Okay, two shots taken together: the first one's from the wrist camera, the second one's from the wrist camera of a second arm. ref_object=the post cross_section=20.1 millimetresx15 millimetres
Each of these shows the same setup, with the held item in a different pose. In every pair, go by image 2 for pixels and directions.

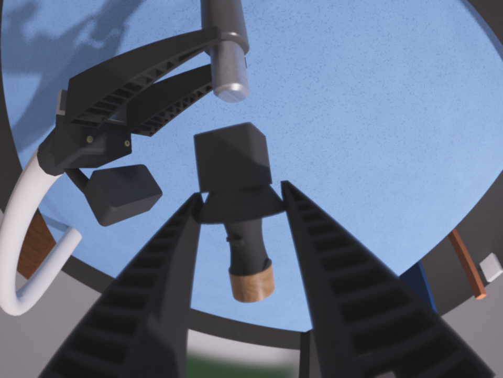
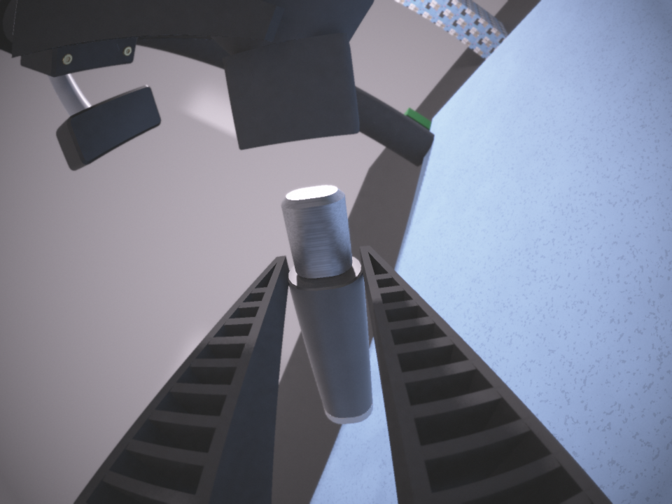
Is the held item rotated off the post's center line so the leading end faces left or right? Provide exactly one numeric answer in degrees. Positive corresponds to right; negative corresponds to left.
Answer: 0
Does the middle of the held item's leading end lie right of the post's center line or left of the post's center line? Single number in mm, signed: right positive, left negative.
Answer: 0.6
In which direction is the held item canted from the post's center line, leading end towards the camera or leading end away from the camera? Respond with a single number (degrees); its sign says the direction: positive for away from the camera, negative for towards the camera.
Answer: 0
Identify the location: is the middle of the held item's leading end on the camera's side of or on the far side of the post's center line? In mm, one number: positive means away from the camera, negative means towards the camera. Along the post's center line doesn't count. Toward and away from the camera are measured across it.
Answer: -2.8
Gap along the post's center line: 18.3 mm

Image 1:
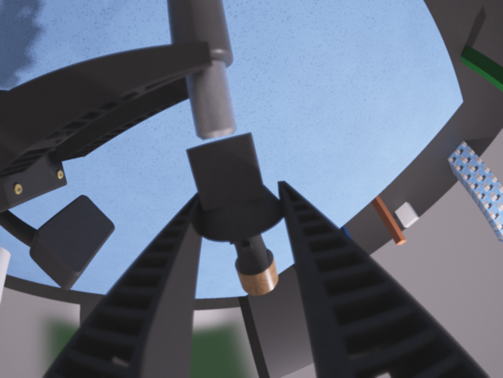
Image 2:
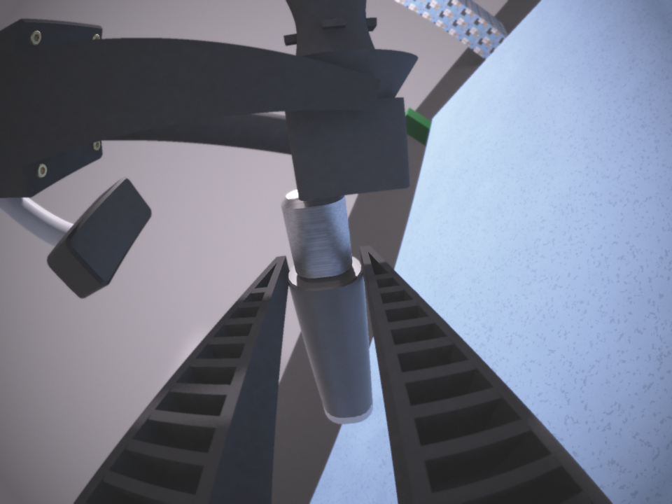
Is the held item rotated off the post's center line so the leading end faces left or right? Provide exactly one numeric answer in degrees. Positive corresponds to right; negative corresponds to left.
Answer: 0
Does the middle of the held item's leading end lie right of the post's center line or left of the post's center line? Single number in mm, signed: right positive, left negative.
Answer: 12.2
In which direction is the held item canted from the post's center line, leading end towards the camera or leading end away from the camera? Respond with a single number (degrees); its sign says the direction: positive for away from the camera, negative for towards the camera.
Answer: -3
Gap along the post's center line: 1.2 mm

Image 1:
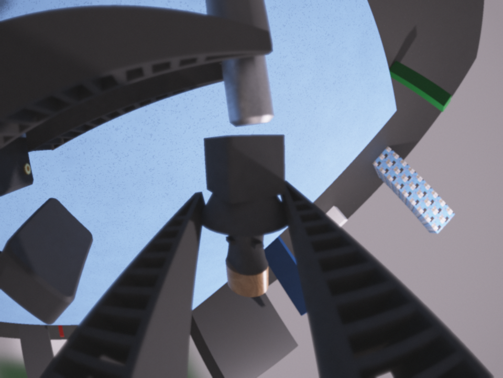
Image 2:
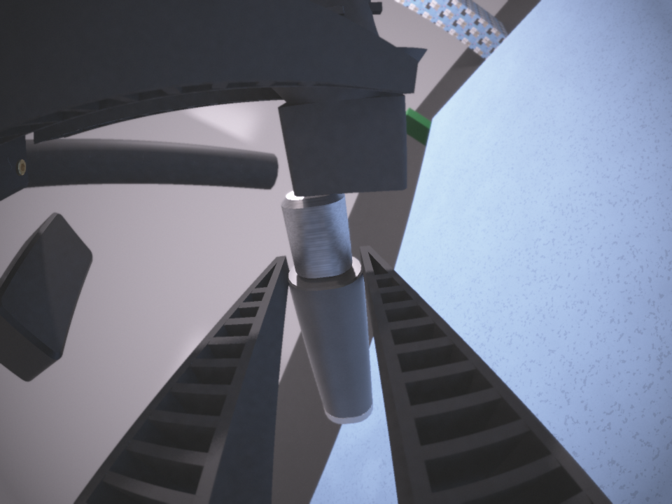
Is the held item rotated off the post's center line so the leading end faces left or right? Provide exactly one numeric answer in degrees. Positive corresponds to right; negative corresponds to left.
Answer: 0
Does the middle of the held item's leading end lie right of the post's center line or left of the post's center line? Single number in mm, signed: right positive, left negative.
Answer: 12.5
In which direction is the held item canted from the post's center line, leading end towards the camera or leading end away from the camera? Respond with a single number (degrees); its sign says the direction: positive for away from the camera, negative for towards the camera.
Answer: 6
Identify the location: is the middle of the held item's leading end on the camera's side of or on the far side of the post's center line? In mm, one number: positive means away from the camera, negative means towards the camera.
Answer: -0.8
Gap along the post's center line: 3.8 mm
